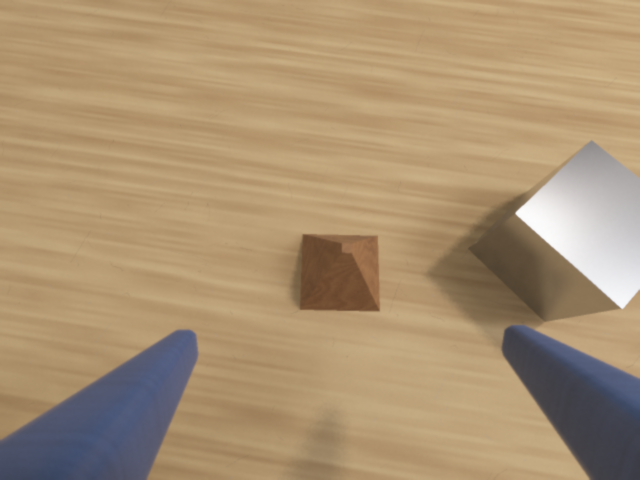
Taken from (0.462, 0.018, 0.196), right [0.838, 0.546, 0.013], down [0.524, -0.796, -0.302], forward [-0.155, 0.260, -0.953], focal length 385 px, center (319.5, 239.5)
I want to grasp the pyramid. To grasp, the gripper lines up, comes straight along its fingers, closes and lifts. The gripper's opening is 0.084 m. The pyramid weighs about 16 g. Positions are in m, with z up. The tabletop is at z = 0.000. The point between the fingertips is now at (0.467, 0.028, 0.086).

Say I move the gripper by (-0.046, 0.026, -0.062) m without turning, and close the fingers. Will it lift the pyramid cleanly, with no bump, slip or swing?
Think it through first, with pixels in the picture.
Open fingertips: (194, 244) and (375, 243)
Their height above the table: 0.024 m
Way in: clear.
The fingers overlap it by 0.022 m from their tips.
Width at the pads: 0.020 m
Once gripped, the pads press on it about 25° from head-on.
Weight: about 16 g
Center of mass: (341, 266)
The pads can hold that.
Answer: Yes.

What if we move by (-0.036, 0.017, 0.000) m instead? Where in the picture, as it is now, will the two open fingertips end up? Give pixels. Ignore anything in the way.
(137, 225) and (417, 223)

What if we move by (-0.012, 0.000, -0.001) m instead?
(164, 320) and (462, 316)
